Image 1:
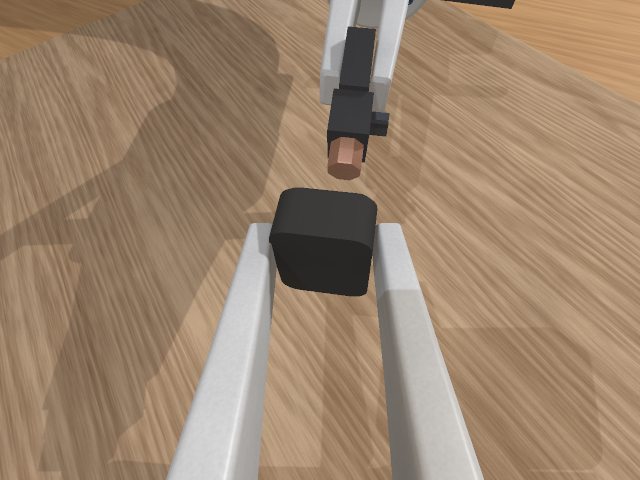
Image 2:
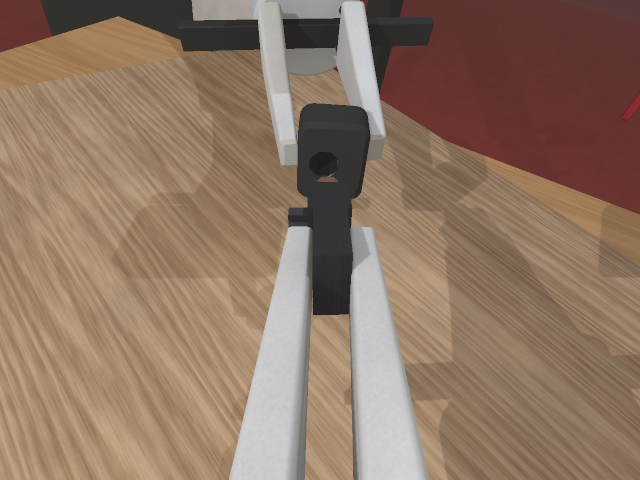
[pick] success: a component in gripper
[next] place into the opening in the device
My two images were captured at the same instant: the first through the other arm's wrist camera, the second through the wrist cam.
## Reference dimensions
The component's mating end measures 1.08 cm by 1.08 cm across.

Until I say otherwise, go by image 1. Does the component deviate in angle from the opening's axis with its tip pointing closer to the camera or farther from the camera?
farther
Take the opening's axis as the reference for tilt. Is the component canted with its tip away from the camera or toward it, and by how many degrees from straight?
Tip away from the camera, 9°
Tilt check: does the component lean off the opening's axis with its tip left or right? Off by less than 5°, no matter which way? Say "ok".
ok
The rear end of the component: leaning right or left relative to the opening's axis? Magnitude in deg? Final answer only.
left, 2°
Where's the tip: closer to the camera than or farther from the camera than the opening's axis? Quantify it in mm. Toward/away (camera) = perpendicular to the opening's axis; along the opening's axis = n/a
closer, 1.8 mm
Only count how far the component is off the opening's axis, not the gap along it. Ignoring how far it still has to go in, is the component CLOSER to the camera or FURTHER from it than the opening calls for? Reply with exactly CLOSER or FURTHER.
CLOSER
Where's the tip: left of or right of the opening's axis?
left
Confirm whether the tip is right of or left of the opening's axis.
left
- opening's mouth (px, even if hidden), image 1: (340, 222)
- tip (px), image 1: (343, 171)
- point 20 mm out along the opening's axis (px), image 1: (348, 172)
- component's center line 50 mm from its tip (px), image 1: (359, 54)
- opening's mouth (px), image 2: (324, 164)
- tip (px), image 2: (327, 189)
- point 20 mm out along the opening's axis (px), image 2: (323, 196)
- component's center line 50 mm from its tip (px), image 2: (331, 283)
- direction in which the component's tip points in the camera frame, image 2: [-0.02, -0.60, 0.80]
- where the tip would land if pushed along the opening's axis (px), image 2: (327, 160)
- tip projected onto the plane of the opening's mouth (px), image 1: (335, 218)
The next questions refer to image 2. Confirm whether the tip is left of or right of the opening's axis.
right
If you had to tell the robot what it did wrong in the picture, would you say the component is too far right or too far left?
I'd say it's too far right.
